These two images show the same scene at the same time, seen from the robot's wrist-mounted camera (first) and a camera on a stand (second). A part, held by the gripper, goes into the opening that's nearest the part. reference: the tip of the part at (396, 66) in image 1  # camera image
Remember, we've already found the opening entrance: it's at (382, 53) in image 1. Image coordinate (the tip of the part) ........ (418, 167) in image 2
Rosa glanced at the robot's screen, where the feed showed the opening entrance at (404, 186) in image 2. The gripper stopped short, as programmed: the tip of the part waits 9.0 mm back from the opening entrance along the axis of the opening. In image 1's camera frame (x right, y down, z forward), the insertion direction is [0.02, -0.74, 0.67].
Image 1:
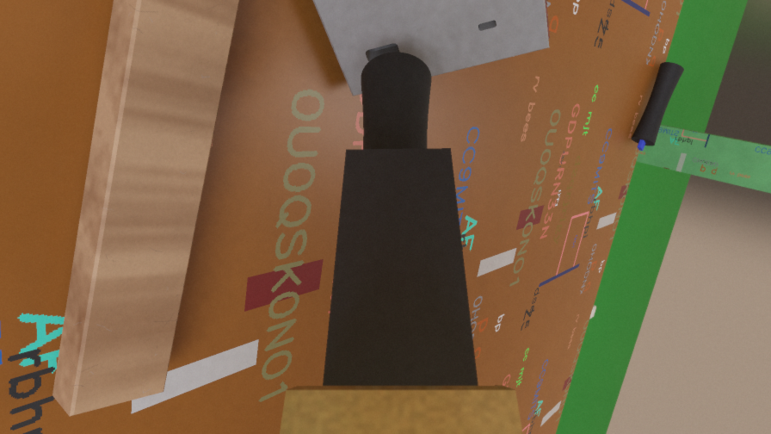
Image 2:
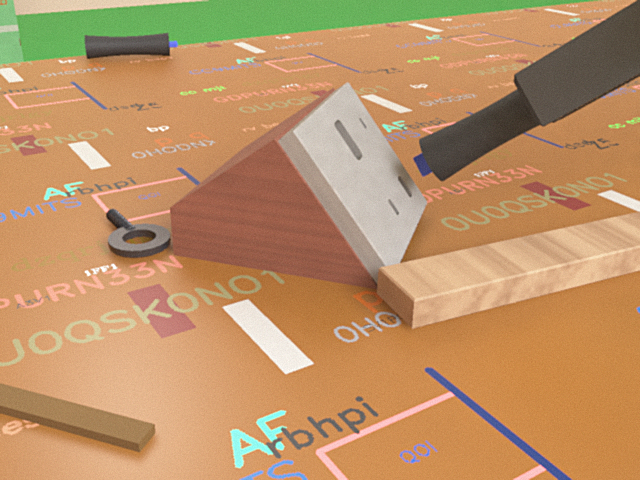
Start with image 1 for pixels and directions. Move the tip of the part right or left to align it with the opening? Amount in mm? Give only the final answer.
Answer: 4 mm left

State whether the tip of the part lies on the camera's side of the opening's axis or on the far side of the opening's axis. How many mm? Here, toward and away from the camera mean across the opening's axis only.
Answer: 2 mm to the camera's side

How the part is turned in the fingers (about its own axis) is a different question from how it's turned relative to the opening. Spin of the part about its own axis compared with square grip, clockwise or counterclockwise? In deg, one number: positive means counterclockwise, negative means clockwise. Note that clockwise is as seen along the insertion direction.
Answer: 0

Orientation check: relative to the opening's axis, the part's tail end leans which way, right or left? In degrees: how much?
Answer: 0°

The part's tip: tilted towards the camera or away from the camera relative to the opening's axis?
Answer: Towards

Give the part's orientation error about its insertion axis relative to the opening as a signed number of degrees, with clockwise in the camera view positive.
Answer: 16°

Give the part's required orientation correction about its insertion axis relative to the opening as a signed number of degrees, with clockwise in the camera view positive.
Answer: -16°
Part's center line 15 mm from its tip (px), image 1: (395, 103)
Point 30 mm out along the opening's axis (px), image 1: (380, 120)
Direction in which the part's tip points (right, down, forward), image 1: [0.02, -0.78, 0.63]
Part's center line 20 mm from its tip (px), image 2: (465, 141)
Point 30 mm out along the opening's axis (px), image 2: (473, 148)
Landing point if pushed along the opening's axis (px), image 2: (398, 178)
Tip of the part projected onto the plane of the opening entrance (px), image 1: (396, 48)
